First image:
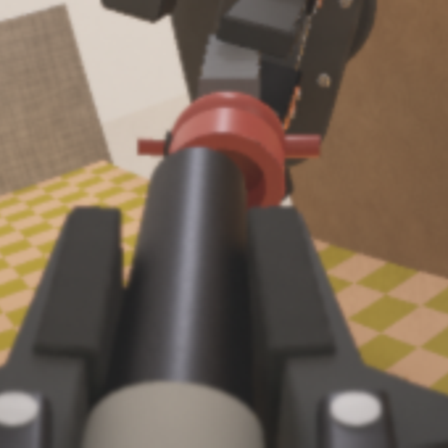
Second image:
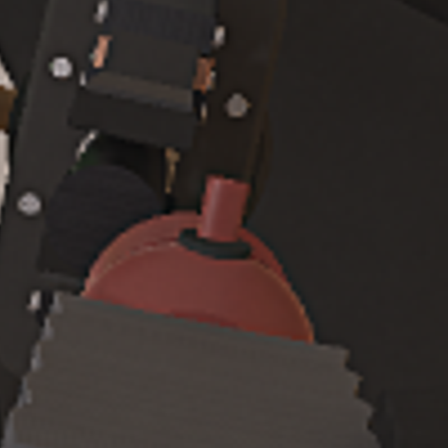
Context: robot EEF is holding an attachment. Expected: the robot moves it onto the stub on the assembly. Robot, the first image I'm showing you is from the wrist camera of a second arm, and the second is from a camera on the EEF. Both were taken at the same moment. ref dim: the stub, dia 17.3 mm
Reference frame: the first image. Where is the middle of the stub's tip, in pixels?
(197, 189)
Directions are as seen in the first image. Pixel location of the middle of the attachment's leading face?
(223, 187)
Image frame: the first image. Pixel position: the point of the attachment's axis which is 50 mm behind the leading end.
(231, 107)
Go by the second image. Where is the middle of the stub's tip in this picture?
(104, 221)
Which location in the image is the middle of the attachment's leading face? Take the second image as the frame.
(186, 312)
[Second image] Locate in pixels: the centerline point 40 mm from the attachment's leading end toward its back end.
(188, 417)
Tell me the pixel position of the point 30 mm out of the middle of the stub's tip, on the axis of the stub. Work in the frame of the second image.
(89, 259)
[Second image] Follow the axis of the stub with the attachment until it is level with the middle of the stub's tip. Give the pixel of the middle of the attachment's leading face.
(186, 270)
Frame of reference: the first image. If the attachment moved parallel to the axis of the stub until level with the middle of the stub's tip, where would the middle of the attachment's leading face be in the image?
(222, 251)
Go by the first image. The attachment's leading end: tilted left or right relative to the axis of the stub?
Left
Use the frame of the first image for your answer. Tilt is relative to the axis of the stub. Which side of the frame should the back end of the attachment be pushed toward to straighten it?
Left
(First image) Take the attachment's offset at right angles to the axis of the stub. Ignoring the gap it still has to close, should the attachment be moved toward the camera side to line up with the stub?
Yes
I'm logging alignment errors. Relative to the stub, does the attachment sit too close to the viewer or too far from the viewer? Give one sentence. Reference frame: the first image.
It sits too far from the viewer.
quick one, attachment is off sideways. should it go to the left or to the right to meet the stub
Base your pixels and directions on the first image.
to the left
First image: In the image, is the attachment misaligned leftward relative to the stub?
No
